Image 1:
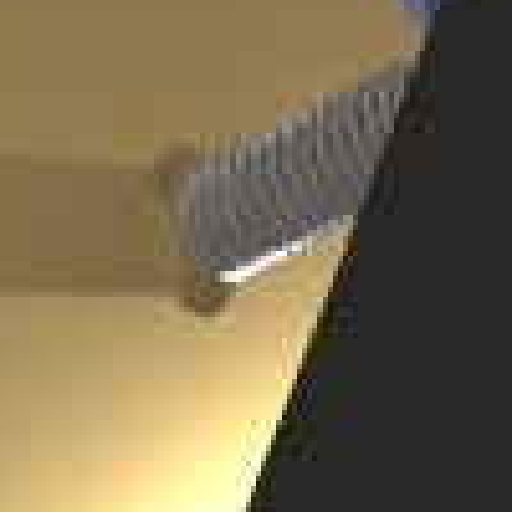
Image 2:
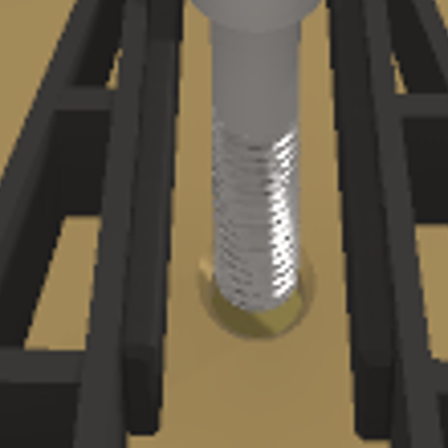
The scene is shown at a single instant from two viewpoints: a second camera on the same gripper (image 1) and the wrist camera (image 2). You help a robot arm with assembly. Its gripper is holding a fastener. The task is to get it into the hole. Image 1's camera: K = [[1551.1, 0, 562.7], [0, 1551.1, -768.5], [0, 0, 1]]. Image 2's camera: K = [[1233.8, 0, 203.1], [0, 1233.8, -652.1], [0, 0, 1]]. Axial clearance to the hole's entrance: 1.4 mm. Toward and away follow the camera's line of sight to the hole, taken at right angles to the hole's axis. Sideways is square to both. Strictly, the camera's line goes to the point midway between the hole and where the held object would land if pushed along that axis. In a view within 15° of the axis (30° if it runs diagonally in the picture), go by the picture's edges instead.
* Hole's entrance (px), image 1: (193, 227)
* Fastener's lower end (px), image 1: (209, 223)
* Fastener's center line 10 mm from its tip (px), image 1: (331, 163)
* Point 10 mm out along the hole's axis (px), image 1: (314, 167)
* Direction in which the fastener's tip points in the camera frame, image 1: [-0.86, 0.49, 0.11]
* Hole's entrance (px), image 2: (256, 279)
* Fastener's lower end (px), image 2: (256, 271)
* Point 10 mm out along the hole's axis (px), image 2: (256, 196)
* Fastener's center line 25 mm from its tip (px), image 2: (255, 53)
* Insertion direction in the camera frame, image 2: [0.02, 0.96, 0.28]
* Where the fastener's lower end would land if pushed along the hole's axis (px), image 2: (256, 282)
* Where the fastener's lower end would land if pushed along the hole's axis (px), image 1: (193, 231)
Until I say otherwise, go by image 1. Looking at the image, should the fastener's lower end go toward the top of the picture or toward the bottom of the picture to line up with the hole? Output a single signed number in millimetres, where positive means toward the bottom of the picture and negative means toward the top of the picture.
0
